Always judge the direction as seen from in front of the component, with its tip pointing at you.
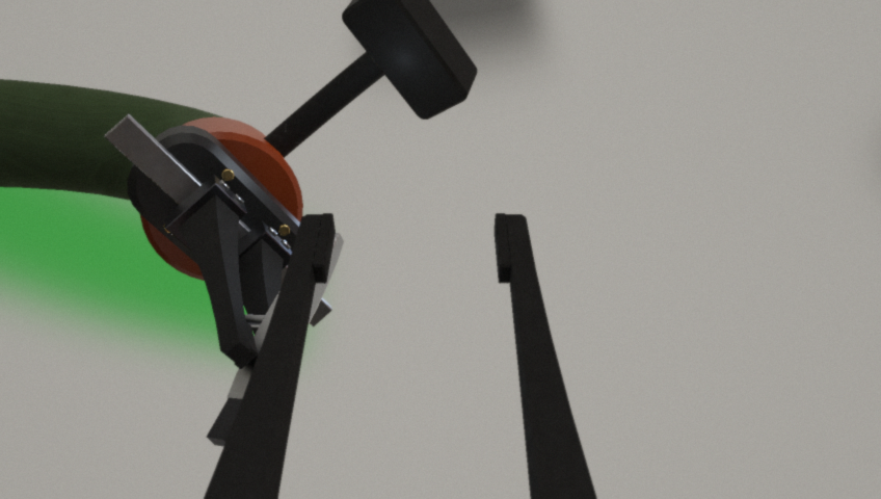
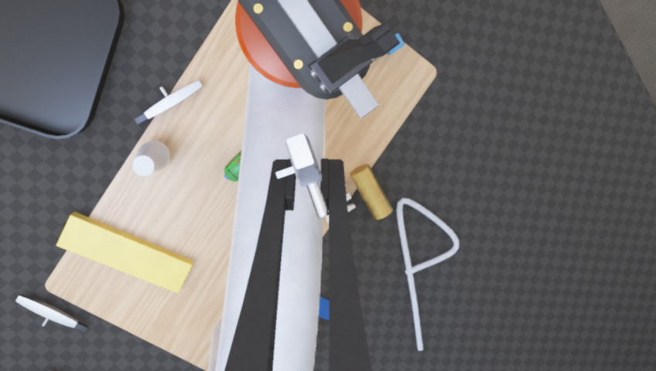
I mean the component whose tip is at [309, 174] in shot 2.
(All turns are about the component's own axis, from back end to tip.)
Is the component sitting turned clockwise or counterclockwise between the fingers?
Clockwise
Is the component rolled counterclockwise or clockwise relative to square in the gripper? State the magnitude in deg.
19 deg clockwise
